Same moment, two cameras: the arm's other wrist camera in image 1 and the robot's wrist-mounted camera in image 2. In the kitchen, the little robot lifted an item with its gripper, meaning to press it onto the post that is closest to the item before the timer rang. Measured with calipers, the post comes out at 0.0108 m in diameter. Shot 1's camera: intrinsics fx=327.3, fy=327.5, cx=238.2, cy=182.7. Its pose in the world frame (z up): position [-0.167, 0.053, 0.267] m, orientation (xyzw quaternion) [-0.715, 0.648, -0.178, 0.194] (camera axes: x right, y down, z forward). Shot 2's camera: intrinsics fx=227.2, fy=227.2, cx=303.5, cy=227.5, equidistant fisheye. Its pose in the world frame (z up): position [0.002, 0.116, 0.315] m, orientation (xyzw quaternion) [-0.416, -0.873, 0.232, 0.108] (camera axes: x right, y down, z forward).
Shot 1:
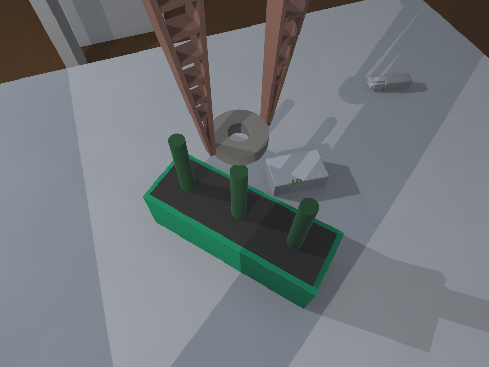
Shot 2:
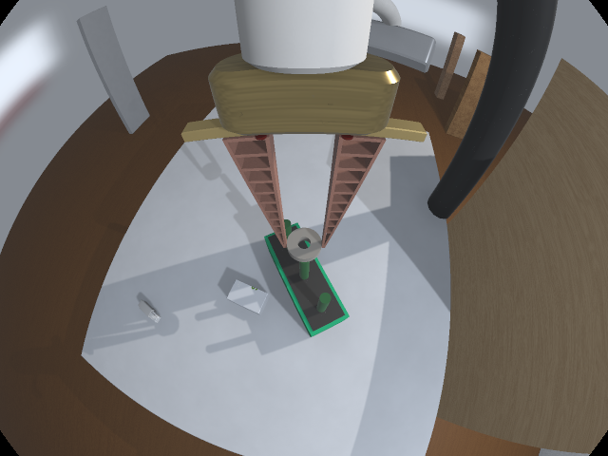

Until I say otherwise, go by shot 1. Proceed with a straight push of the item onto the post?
Yes. It's lined up and straight, so slide it straight on.
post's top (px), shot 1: (239, 171)
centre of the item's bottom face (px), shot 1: (239, 141)
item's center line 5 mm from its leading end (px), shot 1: (239, 135)
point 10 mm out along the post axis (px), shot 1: (239, 161)
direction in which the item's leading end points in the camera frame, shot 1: [0.00, 0.51, 0.86]
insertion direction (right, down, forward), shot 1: [0.00, 0.51, 0.86]
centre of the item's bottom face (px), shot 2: (304, 246)
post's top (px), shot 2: (304, 258)
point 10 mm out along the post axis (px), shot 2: (304, 254)
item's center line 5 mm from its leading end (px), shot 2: (304, 243)
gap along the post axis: 28.4 mm
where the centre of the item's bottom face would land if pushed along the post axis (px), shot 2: (304, 258)
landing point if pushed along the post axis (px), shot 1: (238, 171)
